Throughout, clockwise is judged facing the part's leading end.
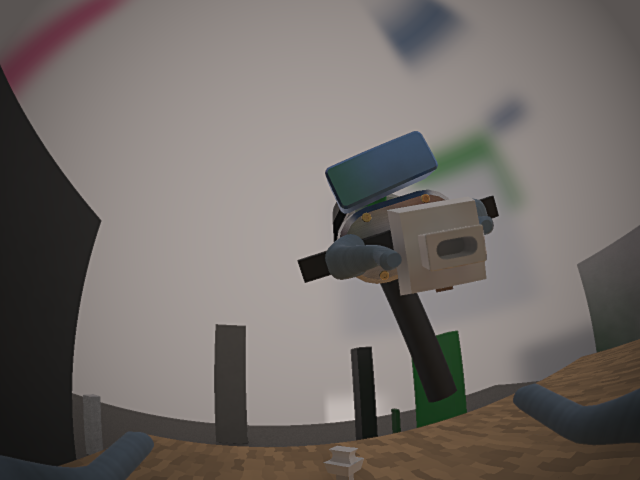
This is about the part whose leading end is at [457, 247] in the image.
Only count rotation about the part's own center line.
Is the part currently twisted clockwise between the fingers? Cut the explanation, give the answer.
Yes
